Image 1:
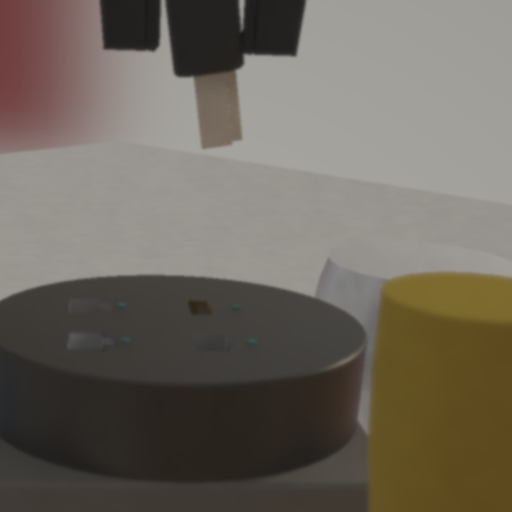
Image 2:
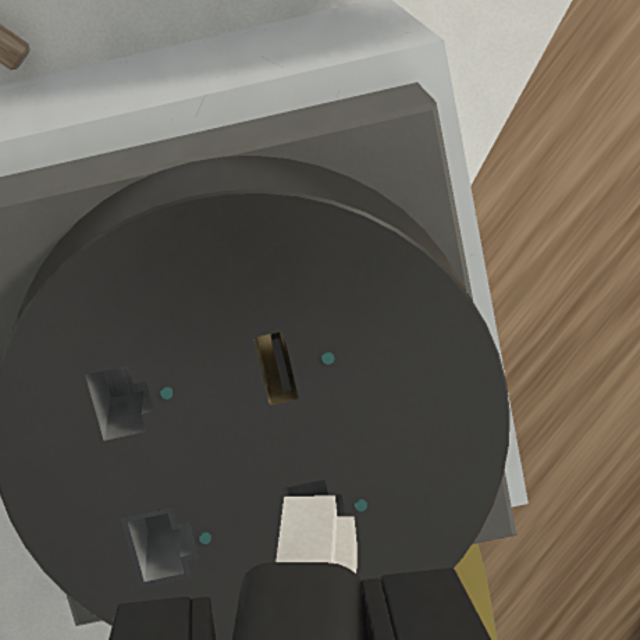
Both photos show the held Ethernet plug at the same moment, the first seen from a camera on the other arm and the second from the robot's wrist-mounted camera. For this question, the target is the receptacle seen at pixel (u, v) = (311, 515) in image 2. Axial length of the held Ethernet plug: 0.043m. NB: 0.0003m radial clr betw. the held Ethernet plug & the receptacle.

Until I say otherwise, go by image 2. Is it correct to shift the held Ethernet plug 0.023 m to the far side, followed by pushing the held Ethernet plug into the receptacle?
Not yet. Swing the held Ethernet plug's rear end 10° right and 5° to the near side, pivoting on its tip. Roll it 6° counterclockwise, as seen from its rear end. Then make that move, and guide it straight in.

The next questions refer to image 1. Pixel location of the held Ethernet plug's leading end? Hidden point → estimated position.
[216, 140]

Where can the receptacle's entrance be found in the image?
[212, 342]

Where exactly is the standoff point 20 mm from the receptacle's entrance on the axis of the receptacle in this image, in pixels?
[217, 248]

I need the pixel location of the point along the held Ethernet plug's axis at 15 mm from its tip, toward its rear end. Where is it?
[209, 67]

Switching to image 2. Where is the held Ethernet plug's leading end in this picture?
[313, 531]

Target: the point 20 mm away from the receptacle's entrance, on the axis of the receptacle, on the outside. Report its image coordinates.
[323, 590]

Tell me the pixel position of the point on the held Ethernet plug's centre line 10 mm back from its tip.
[309, 586]

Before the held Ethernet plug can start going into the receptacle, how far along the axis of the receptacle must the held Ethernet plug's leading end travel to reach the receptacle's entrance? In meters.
0.038 m

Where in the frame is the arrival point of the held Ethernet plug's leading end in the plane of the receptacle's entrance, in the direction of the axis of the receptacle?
[290, 395]

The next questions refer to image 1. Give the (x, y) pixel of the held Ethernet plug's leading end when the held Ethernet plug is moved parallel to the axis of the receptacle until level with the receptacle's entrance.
[207, 313]

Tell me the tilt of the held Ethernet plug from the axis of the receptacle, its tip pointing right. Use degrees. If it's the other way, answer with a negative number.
9
